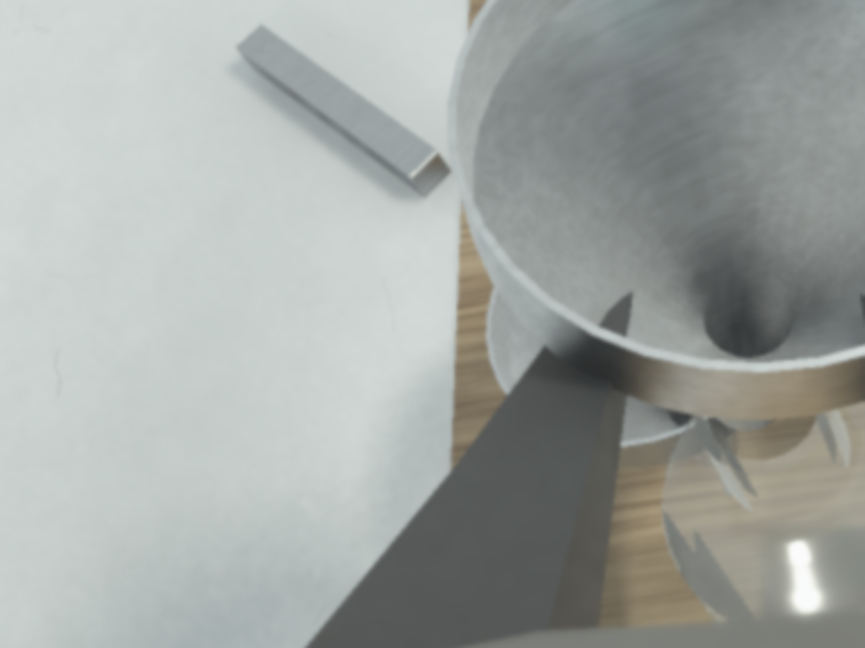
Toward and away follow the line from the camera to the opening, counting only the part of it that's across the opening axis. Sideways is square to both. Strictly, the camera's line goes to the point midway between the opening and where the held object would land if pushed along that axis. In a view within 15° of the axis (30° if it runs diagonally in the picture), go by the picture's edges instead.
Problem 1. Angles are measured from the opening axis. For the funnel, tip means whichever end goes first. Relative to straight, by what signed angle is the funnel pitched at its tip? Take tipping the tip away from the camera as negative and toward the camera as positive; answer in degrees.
-5.9°
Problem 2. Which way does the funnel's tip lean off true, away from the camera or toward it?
Away
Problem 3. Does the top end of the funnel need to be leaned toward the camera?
No
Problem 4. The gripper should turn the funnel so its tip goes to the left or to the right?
So the tip goes to the right.
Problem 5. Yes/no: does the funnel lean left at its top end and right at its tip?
no
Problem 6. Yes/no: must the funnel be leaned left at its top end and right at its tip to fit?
yes
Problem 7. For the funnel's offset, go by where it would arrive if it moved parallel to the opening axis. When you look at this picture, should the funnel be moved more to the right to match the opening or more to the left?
right
